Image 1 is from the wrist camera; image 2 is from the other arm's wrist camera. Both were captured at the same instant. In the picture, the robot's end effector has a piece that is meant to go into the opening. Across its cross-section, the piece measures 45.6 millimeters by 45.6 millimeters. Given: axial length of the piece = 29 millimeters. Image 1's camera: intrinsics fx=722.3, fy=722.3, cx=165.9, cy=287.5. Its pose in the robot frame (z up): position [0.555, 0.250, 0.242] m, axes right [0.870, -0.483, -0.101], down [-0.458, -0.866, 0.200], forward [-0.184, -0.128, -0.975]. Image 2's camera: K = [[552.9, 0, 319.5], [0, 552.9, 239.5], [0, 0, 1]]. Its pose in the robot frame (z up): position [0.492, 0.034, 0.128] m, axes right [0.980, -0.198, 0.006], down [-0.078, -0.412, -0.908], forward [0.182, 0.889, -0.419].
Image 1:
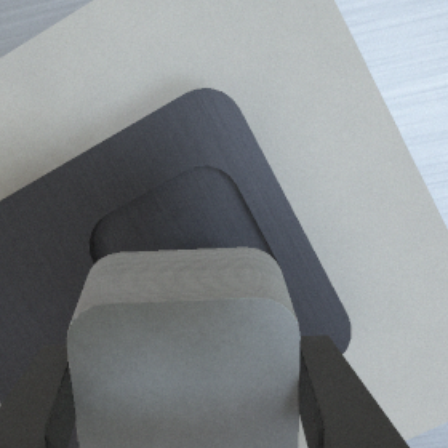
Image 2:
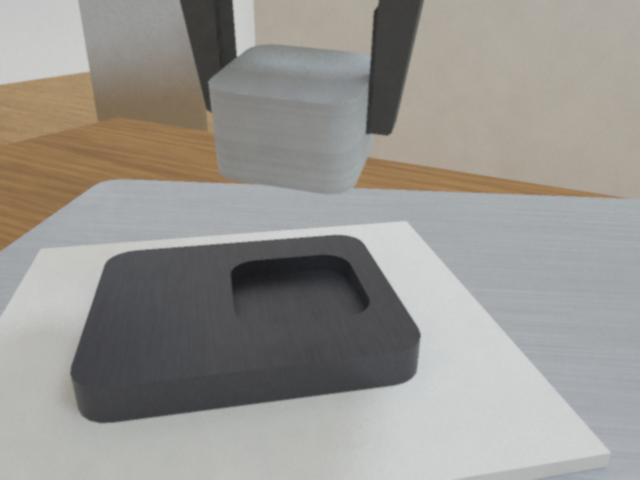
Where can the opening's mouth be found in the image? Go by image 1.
[185, 264]
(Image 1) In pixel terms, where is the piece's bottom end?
[186, 339]
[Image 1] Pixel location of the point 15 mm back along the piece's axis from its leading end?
[186, 370]
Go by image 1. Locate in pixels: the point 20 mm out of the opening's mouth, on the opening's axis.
[180, 276]
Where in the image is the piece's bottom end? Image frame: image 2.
[299, 154]
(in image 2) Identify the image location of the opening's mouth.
[297, 285]
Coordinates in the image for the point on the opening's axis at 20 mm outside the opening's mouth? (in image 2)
[296, 240]
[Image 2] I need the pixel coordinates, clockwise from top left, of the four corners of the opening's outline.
[228, 262], [344, 252], [377, 313], [236, 328]
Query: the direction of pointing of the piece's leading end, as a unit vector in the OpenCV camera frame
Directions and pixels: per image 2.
[-0.01, 0.81, 0.59]
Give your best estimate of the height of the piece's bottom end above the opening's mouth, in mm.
56.4
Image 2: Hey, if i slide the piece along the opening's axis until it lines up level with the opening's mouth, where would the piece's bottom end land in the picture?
[300, 297]
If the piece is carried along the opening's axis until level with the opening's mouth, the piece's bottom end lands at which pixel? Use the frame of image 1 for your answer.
[199, 291]
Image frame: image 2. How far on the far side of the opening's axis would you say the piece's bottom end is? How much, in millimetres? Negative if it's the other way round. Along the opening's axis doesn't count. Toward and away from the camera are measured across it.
-9.4
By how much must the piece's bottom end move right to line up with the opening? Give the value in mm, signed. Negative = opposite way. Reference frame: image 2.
-1.4
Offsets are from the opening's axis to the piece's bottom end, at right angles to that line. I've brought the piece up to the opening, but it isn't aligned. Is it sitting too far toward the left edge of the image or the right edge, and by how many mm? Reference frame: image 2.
The right edge, 1.4 mm
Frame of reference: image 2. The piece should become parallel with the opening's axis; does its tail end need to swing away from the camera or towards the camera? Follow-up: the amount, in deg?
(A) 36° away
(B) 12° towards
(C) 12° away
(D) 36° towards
C
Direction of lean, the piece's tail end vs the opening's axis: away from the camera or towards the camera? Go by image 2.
towards
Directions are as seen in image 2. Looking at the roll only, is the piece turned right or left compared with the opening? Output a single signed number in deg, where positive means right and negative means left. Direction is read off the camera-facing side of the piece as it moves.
-27
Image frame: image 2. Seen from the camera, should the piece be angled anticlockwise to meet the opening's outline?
Yes
